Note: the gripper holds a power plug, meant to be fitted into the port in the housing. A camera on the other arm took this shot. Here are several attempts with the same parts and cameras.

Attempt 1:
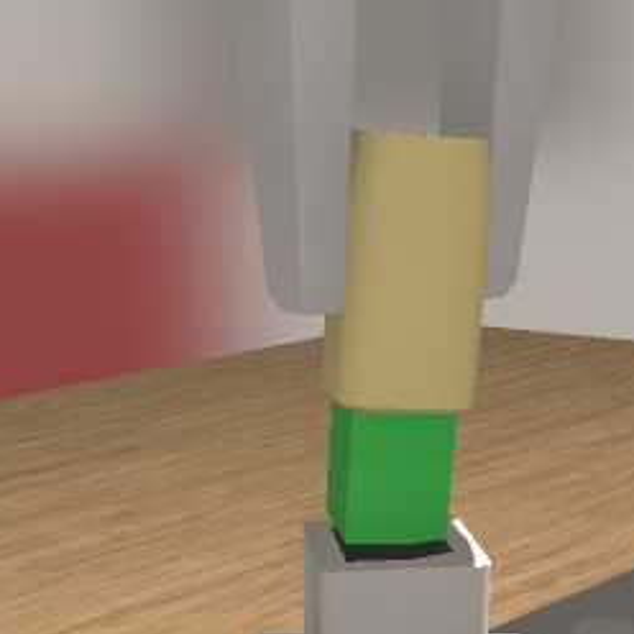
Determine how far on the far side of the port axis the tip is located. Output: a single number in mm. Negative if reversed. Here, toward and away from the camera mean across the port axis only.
3.7
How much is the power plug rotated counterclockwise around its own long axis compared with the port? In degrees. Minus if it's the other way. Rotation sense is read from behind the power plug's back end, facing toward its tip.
2
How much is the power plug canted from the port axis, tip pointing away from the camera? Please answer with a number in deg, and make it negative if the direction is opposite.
-1
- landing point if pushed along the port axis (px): (386, 532)

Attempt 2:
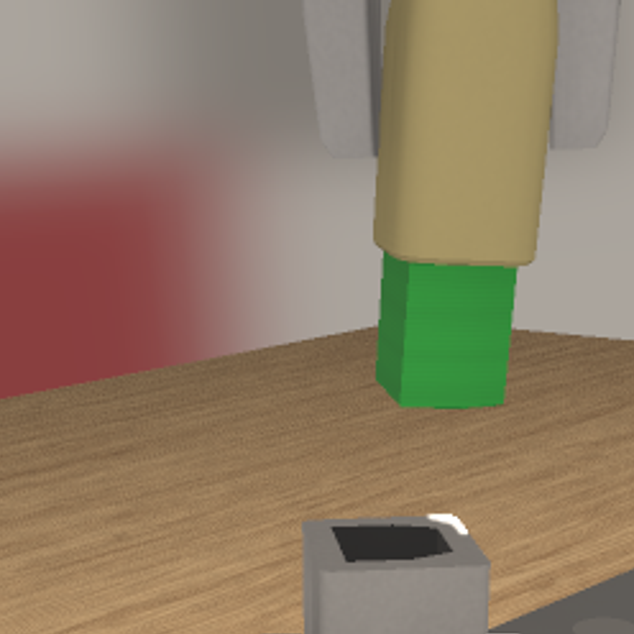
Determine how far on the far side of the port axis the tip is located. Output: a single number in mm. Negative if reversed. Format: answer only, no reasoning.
3.4
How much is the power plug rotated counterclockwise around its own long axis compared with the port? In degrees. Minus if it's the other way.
3
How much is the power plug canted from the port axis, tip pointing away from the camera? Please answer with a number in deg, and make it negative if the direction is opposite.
1
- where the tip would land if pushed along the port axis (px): (436, 533)

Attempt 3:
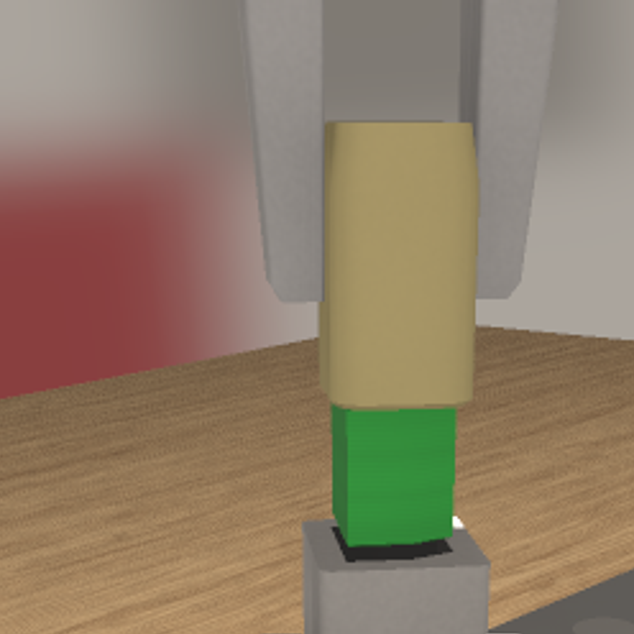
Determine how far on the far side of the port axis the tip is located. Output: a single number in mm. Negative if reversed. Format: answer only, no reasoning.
0.0
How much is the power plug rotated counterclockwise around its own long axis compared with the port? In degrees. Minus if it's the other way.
0
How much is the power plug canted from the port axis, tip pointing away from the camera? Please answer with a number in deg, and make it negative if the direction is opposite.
0
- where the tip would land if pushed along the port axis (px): (392, 541)

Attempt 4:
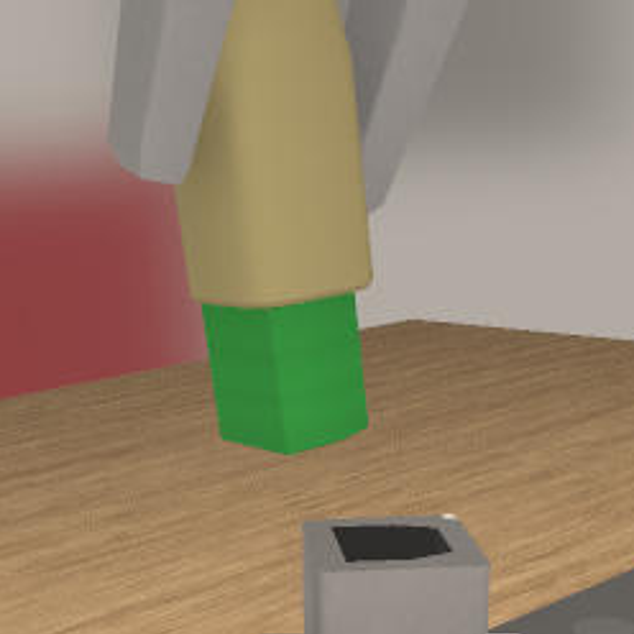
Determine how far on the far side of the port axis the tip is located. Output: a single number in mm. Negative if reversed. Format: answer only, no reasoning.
-1.3
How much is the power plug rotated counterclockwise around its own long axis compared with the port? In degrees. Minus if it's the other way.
29
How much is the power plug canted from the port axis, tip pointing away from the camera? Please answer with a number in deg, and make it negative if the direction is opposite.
1
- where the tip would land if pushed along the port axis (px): (301, 545)

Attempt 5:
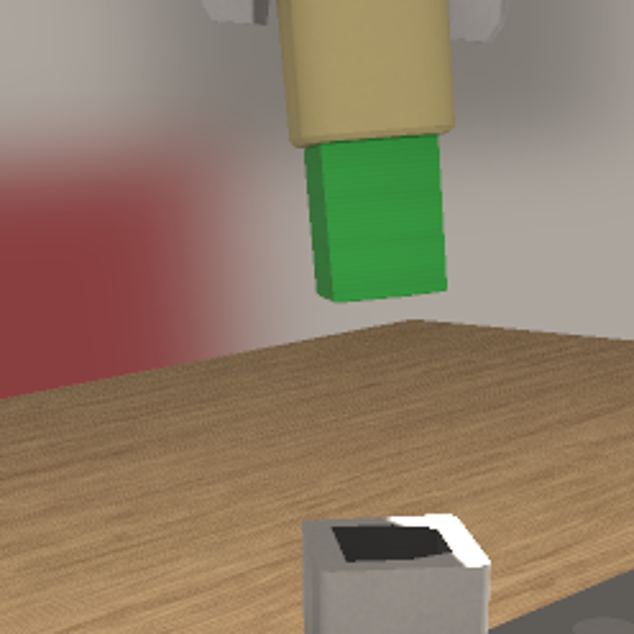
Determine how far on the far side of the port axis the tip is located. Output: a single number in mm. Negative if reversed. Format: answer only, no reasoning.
-1.6
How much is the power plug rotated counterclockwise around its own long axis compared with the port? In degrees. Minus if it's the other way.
1
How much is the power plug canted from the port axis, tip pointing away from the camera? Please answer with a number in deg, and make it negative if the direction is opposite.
-3
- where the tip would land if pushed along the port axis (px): (379, 545)

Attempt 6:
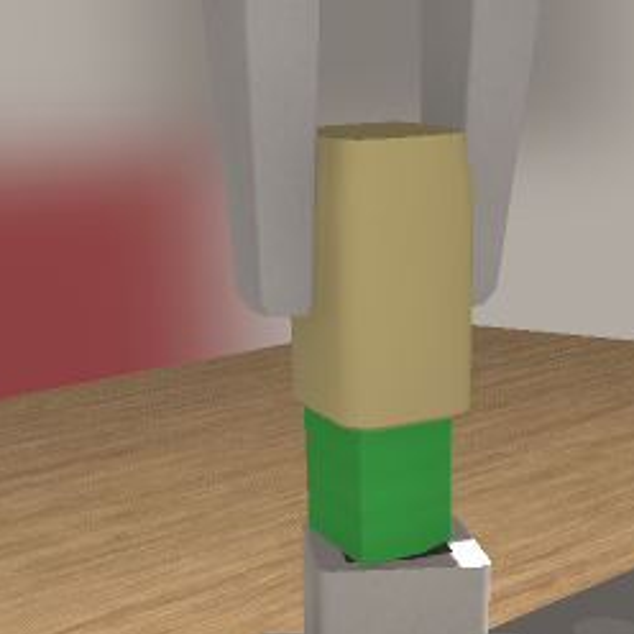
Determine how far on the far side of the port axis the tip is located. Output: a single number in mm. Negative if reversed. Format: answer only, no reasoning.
-1.8
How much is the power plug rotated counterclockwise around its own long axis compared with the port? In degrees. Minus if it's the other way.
19
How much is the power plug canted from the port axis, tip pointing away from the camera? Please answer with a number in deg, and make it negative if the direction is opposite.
5
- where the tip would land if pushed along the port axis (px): (382, 546)

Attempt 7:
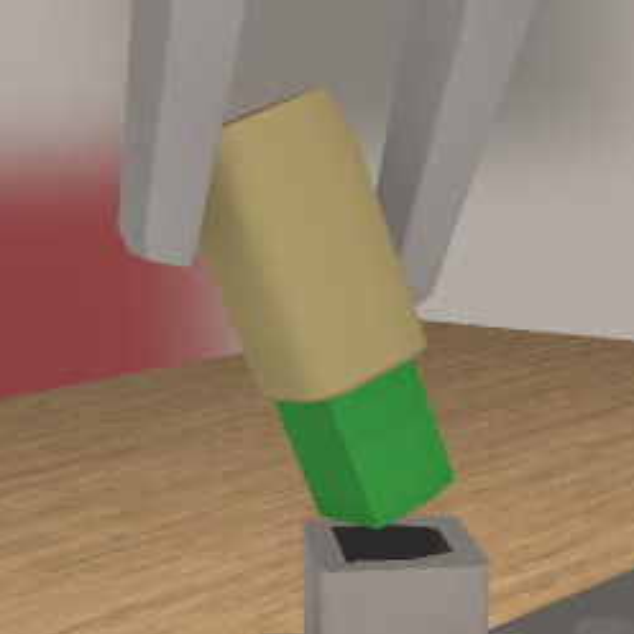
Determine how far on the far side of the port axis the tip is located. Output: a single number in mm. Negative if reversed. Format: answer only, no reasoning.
0.0
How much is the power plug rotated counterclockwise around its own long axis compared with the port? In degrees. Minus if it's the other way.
23
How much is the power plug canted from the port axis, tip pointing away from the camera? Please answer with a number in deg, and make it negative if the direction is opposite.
3
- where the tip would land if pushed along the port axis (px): (391, 541)

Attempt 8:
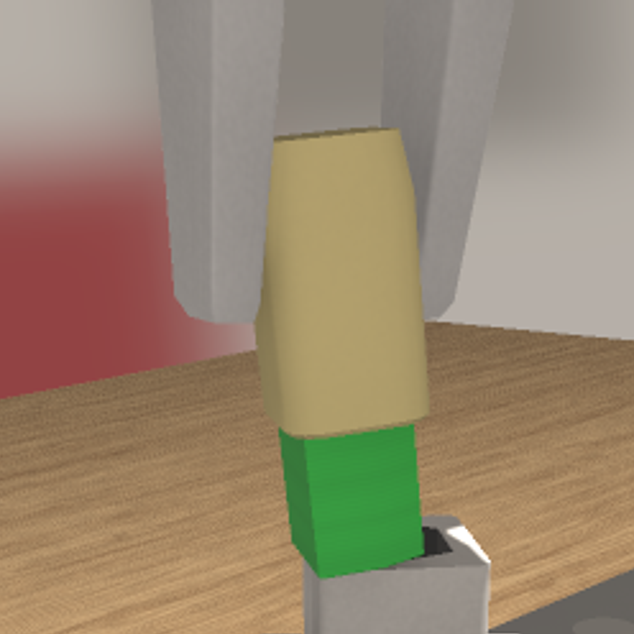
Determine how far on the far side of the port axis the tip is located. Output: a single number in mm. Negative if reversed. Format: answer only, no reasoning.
-6.6
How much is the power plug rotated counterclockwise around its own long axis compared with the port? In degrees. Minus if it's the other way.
7
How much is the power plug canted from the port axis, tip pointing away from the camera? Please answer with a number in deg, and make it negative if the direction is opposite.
1
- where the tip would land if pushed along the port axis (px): (358, 558)
